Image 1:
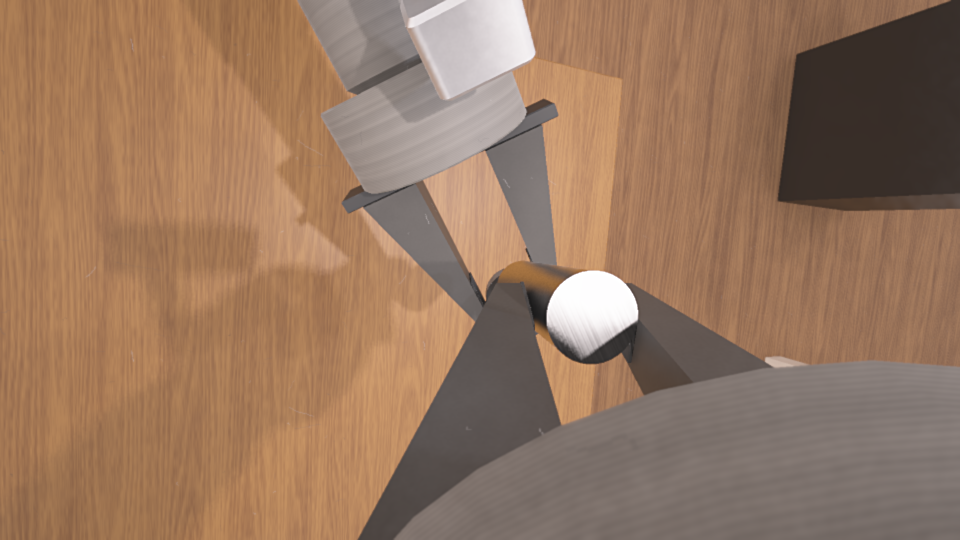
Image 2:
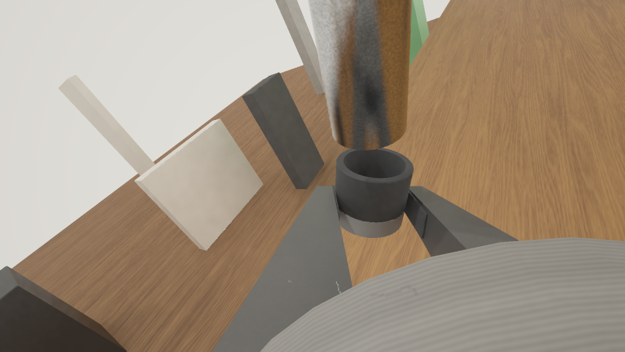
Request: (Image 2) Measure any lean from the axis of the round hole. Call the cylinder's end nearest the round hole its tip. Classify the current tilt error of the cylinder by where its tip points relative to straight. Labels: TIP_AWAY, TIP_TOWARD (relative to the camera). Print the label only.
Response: TIP_AWAY

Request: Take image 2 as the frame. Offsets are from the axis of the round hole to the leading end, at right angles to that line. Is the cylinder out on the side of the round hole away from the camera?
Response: No

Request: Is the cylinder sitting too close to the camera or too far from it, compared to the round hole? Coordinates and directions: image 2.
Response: Too close

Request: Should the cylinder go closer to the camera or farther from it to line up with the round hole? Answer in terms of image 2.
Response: Farther

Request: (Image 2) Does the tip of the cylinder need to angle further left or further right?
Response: Further left

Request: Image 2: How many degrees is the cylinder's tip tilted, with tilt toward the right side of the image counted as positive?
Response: 8°

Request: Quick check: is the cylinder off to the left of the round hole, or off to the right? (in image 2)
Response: It's off to the left.
